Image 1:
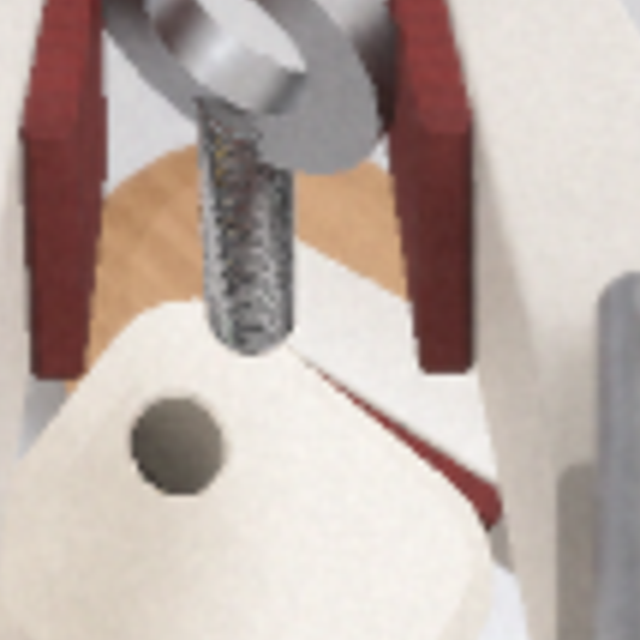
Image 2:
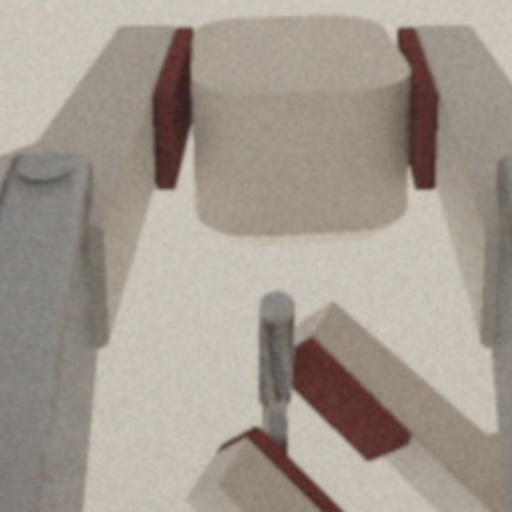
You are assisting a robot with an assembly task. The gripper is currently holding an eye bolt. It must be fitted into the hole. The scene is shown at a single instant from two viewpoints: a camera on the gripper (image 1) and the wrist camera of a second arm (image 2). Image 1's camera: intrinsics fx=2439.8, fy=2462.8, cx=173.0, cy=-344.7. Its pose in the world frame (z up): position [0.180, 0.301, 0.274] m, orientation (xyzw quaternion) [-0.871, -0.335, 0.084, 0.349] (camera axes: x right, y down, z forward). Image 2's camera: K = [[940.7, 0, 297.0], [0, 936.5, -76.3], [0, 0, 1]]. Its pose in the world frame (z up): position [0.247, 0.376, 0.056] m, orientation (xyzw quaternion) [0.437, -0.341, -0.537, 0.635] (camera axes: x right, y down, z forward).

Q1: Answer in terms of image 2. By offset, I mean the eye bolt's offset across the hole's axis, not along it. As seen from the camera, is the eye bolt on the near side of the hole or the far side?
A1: far
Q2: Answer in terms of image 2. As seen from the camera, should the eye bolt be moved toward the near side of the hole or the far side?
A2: near
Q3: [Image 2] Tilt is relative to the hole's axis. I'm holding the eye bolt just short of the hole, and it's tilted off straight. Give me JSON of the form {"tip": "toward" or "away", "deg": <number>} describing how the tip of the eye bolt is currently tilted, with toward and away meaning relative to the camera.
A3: {"tip": "toward", "deg": 20}
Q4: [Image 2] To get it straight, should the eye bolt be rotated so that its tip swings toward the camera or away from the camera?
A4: Away from the camera
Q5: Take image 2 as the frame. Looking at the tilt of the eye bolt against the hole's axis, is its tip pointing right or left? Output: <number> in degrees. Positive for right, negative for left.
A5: 1
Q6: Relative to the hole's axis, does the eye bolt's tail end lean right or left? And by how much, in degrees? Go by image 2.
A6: 1° left
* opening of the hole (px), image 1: [179, 444]
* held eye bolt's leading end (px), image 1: [251, 316]
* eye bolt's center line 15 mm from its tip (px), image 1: [247, 157]
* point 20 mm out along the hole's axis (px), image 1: [273, 341]
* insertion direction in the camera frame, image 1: [-0.25, 0.53, 0.81]
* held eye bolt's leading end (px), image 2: [277, 304]
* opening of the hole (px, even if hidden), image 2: [278, 169]
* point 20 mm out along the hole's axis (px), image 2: [279, 310]
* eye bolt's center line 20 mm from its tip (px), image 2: [274, 394]
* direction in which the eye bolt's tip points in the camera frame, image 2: [0.03, -0.86, -0.51]
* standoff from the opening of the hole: 20.3 mm
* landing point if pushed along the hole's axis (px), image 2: [275, 164]
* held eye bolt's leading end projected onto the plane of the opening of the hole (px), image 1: [159, 423]
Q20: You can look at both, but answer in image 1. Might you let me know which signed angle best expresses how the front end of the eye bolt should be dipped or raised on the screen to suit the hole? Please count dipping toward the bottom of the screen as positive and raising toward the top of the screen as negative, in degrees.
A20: -12°
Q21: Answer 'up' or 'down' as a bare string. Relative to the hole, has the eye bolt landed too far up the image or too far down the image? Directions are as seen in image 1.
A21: up
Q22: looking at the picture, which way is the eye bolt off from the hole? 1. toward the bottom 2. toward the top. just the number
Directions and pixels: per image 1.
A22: 2
